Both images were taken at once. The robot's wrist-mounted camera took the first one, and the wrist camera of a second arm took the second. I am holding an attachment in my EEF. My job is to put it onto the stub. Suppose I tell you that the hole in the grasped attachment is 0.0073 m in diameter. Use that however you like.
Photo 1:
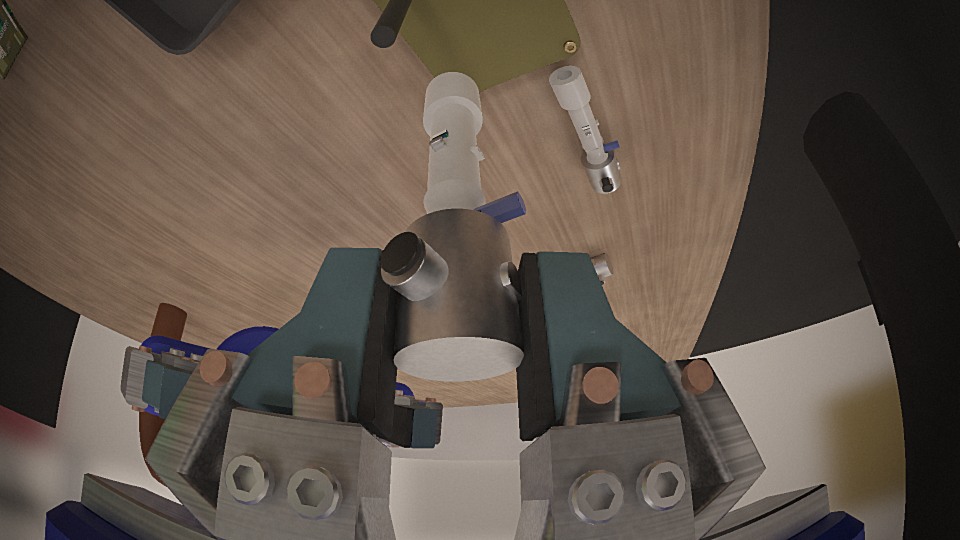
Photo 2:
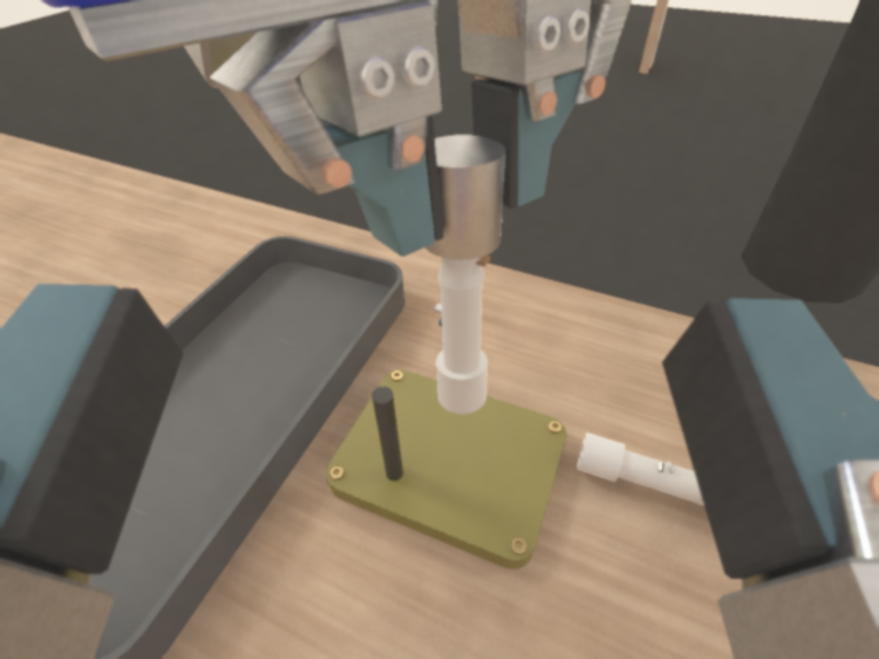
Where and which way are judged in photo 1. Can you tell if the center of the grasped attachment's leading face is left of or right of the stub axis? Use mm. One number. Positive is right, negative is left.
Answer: 22.3
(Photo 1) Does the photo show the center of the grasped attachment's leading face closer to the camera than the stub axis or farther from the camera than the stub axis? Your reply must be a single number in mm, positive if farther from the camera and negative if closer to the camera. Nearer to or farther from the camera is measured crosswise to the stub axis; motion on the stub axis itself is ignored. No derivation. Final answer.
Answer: 12.7
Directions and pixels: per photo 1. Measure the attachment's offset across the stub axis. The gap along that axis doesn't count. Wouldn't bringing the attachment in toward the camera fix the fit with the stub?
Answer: Yes
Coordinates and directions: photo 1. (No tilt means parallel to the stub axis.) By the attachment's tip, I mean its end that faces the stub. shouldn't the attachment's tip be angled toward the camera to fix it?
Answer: yes
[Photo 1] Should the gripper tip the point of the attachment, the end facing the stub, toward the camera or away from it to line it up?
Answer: Toward the camera
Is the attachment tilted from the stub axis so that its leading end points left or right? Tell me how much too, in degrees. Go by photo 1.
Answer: 1° left
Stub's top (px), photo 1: (383, 37)
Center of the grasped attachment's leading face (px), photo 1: (452, 94)
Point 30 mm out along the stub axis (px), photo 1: (357, 95)
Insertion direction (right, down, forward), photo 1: [0.00, -0.88, 0.48]
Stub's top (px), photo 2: (382, 394)
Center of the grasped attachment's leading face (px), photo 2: (462, 396)
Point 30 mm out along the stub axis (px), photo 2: (372, 328)
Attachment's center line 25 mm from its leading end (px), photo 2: (461, 334)
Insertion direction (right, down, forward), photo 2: [0.02, 0.71, 0.71]
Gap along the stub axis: 3.3 mm
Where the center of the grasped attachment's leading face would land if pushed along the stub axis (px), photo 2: (461, 402)
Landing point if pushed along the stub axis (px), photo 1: (452, 88)
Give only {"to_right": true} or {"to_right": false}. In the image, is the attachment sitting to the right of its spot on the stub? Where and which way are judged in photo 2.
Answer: {"to_right": true}
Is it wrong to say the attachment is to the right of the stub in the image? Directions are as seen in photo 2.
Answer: No
